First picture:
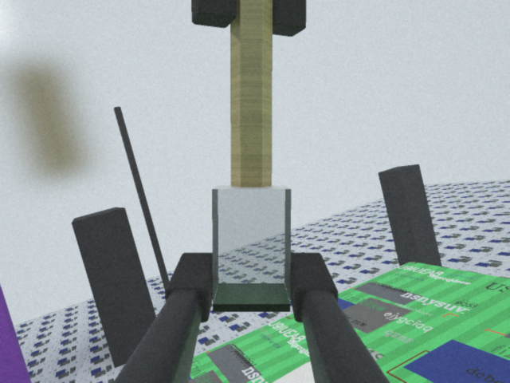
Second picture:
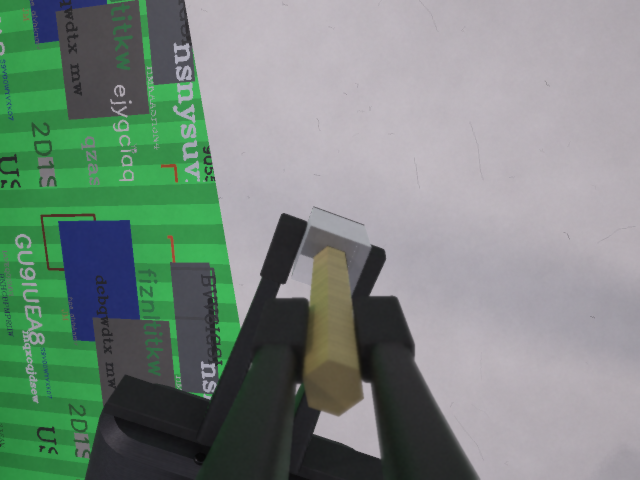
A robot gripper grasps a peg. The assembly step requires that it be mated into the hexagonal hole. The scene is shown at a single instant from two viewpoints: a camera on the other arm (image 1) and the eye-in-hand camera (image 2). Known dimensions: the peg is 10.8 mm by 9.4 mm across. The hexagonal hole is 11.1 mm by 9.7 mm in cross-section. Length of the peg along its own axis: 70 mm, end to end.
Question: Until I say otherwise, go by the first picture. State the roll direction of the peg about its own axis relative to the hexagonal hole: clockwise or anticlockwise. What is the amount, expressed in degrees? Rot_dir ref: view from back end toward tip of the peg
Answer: 0 degrees
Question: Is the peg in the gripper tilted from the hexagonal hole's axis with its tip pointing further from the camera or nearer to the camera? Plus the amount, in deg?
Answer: 0 degrees
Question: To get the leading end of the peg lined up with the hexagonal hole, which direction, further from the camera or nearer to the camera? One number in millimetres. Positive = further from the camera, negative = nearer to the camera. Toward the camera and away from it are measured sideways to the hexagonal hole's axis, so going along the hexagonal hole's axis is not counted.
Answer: 0
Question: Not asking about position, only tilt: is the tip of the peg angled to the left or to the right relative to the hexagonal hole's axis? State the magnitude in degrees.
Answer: 0 degrees
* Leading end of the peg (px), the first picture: (251, 186)
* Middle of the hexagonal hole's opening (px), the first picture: (251, 186)
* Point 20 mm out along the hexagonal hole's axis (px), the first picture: (251, 109)
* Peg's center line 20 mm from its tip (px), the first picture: (251, 109)
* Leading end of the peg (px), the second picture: (330, 263)
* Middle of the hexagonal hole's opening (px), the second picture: (330, 263)
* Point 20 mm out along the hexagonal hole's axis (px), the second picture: (331, 285)
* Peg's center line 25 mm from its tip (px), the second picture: (331, 292)
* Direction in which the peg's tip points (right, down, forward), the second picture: [0.02, -0.26, 0.97]
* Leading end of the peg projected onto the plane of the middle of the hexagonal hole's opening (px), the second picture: (330, 263)
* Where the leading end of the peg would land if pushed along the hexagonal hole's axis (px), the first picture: (251, 186)
